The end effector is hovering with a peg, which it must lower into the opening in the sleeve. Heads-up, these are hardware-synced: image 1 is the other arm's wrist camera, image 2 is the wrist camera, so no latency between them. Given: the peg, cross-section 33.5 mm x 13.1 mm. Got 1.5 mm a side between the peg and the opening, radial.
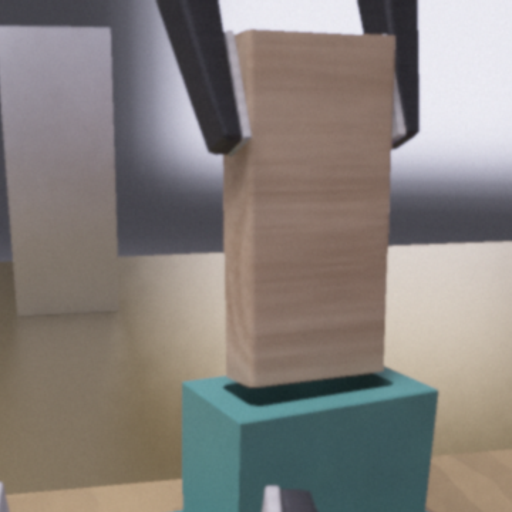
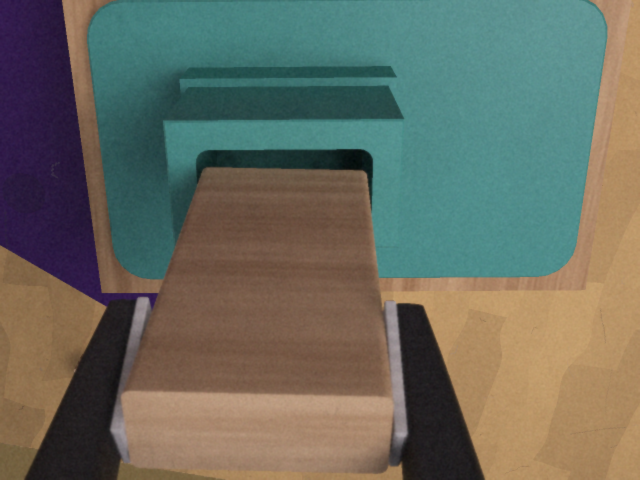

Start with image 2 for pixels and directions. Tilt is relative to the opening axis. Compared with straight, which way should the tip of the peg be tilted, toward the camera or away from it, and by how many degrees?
Away from the camera, 6.1°
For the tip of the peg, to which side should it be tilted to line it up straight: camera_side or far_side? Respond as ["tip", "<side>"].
["tip", "far_side"]
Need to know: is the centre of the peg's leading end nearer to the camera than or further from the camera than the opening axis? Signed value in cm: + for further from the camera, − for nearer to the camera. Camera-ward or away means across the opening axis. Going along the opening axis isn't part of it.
0.2
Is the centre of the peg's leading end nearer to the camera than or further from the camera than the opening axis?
further
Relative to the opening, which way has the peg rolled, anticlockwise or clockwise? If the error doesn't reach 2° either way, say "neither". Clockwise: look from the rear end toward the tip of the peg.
neither
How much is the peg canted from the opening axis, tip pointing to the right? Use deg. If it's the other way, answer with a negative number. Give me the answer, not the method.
0.3
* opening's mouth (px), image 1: (308, 385)
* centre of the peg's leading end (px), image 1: (305, 373)
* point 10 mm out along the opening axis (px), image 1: (311, 341)
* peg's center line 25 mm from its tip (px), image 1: (306, 258)
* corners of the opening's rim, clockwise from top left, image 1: (218, 385), (356, 365), (398, 384), (253, 408)
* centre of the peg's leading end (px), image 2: (284, 197)
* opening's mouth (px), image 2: (284, 186)
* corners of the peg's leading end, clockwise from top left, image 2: (201, 167), (367, 170), (364, 227), (205, 224)
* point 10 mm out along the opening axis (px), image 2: (283, 203)
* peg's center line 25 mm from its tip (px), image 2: (277, 259)
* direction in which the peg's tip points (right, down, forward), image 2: [0.02, -0.50, 0.87]
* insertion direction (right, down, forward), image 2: [0.00, -0.40, 0.92]
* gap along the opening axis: 0.2 cm
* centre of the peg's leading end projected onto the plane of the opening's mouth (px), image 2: (284, 194)
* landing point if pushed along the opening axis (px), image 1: (304, 382)
